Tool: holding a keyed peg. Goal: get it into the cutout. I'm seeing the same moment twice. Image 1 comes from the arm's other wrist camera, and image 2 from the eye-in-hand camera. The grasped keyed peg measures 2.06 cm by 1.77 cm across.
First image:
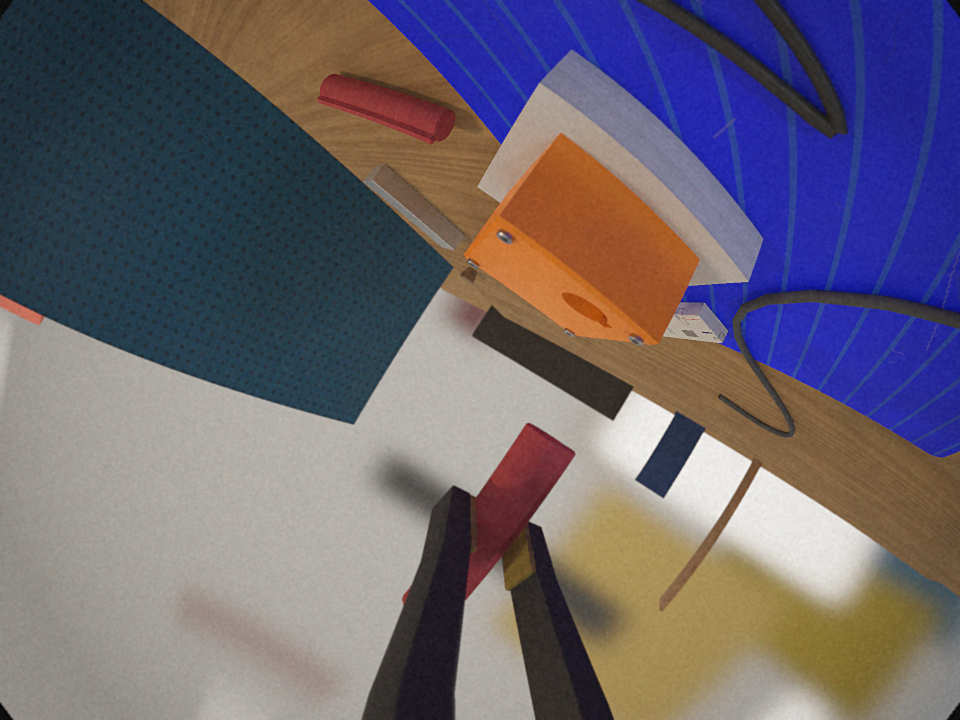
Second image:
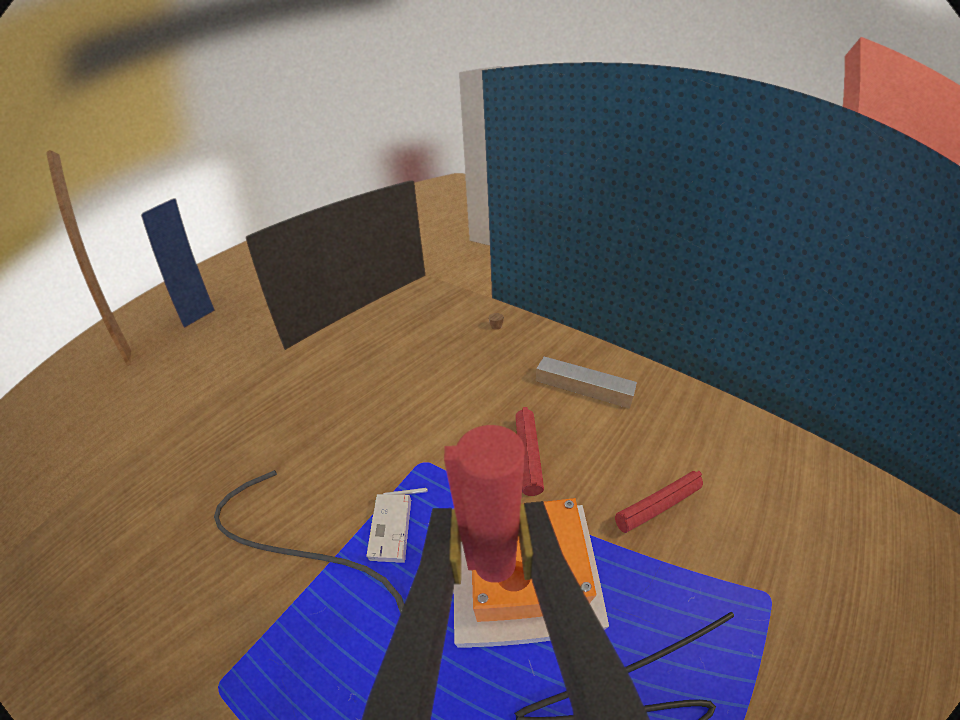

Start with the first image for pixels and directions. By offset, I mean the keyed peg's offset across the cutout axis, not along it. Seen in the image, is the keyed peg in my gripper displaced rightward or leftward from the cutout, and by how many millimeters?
Rightward, 13 mm
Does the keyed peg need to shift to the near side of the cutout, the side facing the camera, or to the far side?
far
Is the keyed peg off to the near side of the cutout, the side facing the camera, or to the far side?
near
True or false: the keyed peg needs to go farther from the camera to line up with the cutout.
True
